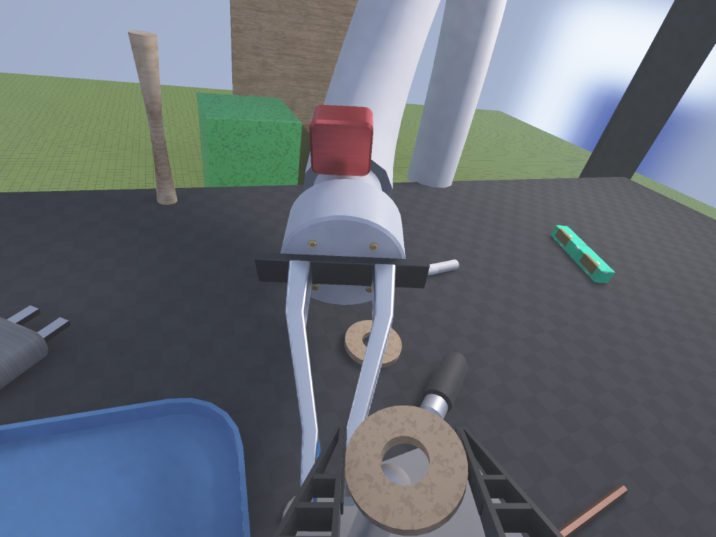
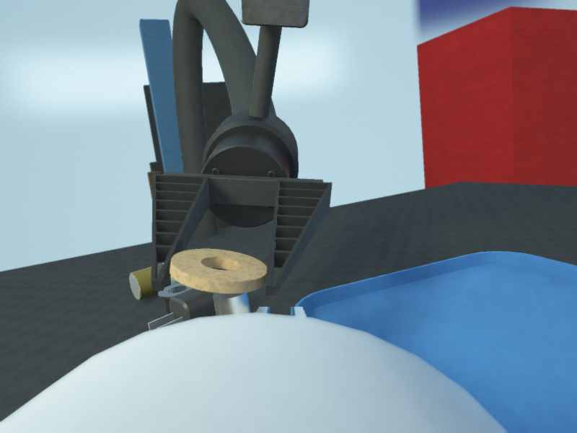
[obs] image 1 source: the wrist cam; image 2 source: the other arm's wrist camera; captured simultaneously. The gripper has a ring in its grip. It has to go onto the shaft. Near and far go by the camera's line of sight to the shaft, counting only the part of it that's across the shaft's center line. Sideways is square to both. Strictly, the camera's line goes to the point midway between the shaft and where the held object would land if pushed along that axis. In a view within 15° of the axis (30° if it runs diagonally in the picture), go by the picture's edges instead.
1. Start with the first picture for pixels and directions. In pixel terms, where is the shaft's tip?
(391, 485)
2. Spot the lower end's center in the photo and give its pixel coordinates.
(405, 466)
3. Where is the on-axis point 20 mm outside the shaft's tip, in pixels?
(404, 455)
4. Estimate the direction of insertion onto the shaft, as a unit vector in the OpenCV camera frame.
[-0.16, 0.80, 0.58]
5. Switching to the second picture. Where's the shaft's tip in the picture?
(230, 291)
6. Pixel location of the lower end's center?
(219, 274)
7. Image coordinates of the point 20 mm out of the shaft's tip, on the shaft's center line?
(223, 246)
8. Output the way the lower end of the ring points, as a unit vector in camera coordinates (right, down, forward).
[-0.16, 0.97, 0.16]
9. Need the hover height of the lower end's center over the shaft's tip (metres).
0.009 m
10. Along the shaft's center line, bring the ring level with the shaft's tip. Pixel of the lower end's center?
(222, 294)
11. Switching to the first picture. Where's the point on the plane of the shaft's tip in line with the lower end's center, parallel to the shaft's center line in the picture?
(399, 479)
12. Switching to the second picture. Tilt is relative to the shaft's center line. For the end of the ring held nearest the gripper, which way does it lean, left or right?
right
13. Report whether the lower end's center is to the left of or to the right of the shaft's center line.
left
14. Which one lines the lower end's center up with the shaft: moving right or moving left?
right
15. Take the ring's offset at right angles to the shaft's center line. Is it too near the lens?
Yes
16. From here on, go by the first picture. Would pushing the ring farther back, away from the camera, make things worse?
Yes
